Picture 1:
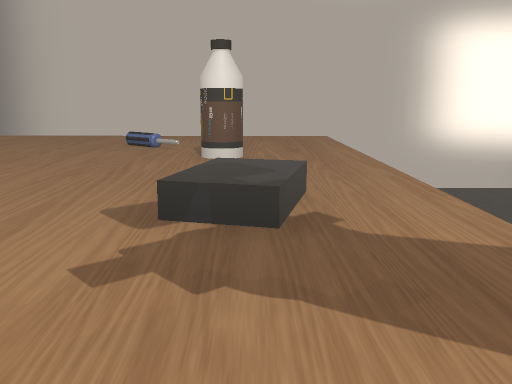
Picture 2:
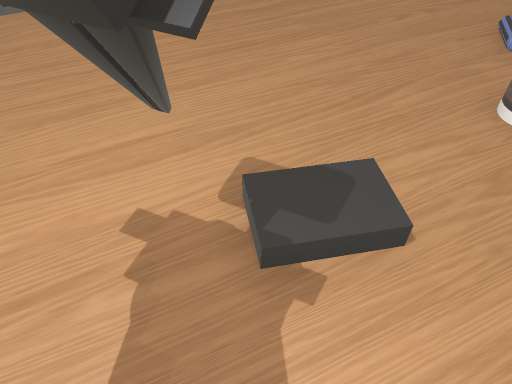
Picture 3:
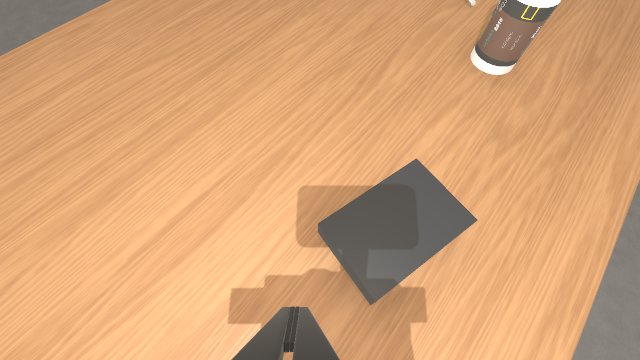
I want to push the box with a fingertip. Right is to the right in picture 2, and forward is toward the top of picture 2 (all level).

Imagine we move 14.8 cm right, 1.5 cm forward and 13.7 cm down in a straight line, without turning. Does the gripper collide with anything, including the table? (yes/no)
yes
